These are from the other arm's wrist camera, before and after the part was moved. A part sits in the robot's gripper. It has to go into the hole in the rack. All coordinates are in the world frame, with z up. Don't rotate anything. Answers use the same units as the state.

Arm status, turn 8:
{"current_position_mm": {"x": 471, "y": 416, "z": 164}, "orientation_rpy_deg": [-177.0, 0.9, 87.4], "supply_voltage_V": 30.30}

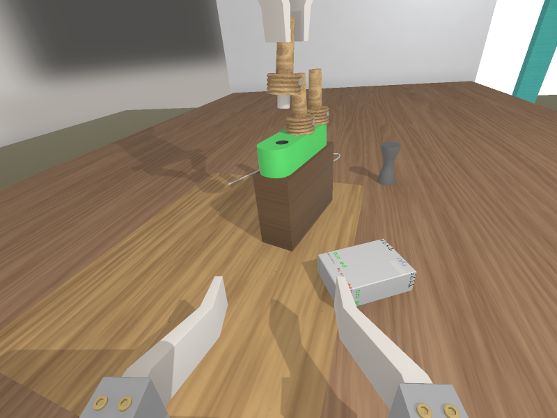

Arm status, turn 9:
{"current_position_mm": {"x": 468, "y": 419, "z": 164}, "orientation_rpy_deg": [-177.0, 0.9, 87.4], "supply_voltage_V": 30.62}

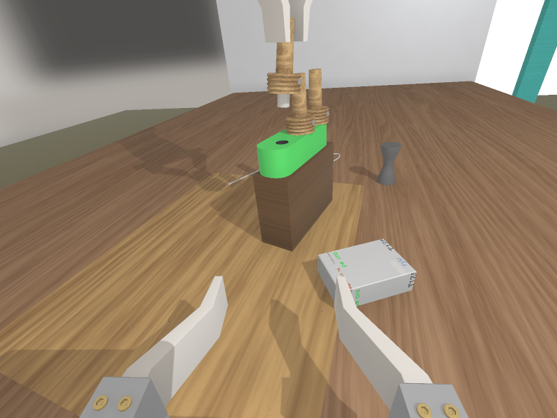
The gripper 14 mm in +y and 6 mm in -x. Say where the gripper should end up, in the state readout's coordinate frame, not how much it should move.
{"x": 462, "y": 433, "z": 164}
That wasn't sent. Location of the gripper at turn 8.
{"x": 471, "y": 416, "z": 164}
